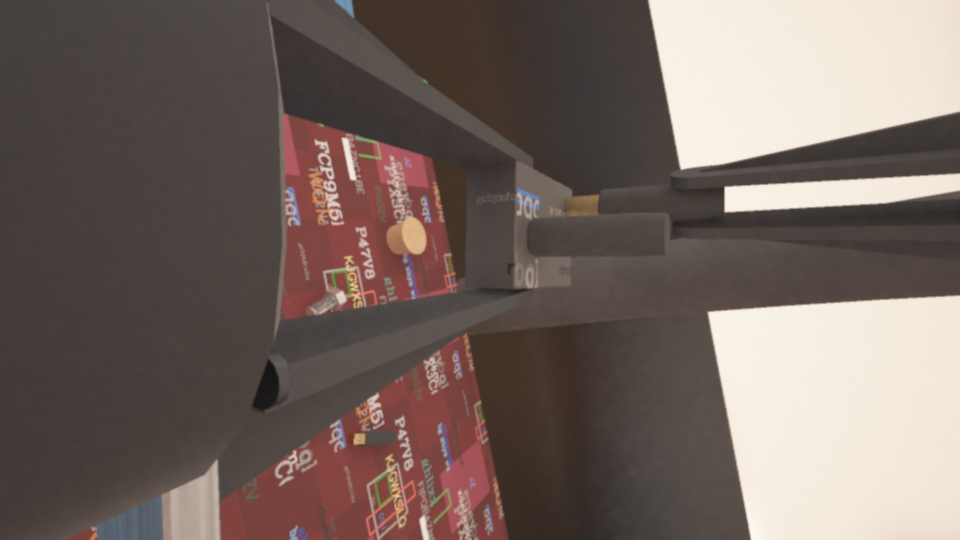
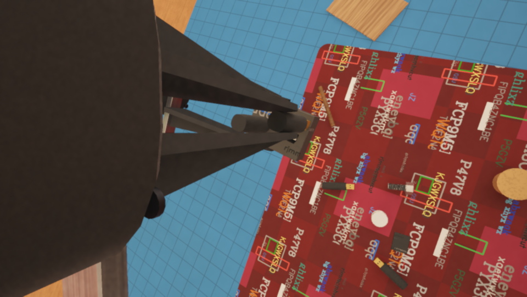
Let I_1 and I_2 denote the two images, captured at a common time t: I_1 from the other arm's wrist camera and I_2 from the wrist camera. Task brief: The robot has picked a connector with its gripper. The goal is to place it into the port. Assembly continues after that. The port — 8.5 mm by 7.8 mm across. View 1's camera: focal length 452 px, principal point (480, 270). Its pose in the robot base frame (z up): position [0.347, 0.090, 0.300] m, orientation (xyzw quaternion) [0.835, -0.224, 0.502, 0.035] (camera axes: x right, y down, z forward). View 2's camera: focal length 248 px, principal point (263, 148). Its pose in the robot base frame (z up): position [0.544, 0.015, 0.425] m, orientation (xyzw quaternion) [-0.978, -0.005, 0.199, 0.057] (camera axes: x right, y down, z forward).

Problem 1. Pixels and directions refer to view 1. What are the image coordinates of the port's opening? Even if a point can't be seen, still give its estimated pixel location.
(562, 243)
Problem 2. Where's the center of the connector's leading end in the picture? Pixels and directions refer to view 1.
(568, 209)
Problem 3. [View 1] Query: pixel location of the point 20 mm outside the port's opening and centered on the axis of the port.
(621, 242)
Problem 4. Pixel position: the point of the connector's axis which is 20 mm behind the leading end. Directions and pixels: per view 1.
(626, 206)
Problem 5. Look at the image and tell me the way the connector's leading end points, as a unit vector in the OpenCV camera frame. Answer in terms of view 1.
[-0.87, -0.01, 0.49]
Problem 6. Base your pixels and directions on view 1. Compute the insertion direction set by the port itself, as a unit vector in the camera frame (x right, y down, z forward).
[-0.87, -0.01, 0.49]
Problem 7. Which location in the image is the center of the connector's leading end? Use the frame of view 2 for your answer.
(304, 124)
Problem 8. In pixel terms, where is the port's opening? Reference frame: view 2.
(292, 137)
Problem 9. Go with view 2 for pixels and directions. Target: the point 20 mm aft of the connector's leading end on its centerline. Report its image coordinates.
(294, 123)
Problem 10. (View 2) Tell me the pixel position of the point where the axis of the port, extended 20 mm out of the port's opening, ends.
(281, 137)
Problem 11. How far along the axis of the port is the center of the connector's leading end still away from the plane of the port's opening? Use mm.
0.4 mm
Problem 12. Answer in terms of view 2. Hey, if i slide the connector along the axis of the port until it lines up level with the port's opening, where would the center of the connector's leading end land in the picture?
(304, 124)
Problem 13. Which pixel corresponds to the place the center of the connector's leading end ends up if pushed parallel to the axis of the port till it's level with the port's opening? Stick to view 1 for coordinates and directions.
(567, 209)
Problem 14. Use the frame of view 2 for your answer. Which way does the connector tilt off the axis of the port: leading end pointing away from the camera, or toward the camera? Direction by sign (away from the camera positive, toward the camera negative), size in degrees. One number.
0
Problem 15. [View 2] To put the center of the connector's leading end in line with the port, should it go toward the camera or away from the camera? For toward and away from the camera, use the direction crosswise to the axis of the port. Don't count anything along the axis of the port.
away
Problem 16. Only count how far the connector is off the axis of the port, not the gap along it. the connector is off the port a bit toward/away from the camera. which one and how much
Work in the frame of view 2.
toward, 9.1 mm
